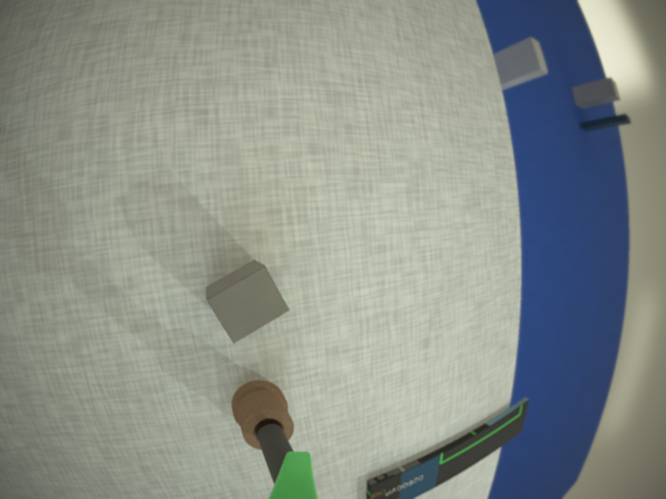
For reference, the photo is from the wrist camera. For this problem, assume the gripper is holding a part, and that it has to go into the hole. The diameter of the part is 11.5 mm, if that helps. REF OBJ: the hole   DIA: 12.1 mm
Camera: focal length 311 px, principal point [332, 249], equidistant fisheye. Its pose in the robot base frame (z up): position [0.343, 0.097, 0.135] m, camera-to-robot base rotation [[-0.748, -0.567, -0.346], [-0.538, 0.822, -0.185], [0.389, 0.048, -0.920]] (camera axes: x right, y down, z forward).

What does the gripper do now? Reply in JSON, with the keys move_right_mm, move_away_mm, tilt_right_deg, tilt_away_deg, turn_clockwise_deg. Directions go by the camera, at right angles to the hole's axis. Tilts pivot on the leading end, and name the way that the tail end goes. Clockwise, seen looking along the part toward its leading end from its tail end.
{"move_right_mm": -0.1, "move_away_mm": 0.0, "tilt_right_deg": 0, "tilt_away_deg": 0, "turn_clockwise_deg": 0}
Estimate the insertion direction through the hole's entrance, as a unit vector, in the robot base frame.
[0.00, 0.00, -1.00]
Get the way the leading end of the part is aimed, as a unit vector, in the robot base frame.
[0.00, 0.00, -1.00]
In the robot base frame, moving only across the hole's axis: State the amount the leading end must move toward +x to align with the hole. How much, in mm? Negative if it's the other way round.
0
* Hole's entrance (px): [268, 430]
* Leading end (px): [270, 435]
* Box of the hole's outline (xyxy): [254, 419, 282, 441]
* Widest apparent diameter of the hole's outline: 28 px
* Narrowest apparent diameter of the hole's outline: 22 px
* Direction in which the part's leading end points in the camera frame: [-0.39, -0.05, 0.92]
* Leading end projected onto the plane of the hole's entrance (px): [269, 430]
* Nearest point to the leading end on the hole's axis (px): [270, 435]
